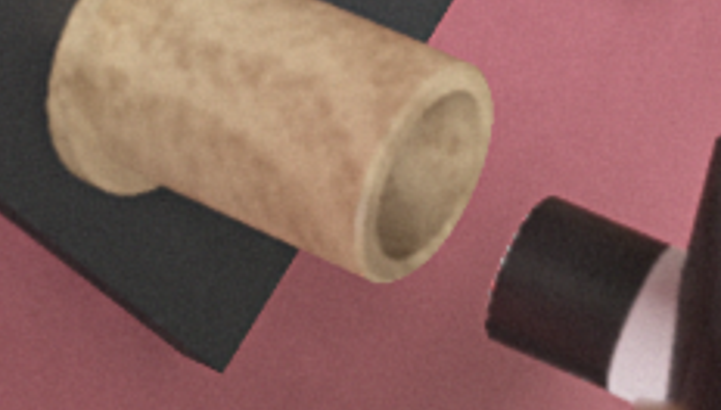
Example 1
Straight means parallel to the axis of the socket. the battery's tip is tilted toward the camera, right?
yes
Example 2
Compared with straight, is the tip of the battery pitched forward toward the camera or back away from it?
The tip is pitched forward toward the camera.
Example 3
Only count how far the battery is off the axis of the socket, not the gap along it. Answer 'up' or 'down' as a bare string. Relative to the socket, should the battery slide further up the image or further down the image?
up
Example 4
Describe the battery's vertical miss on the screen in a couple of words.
Too far down
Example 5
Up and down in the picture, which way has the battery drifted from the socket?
Down
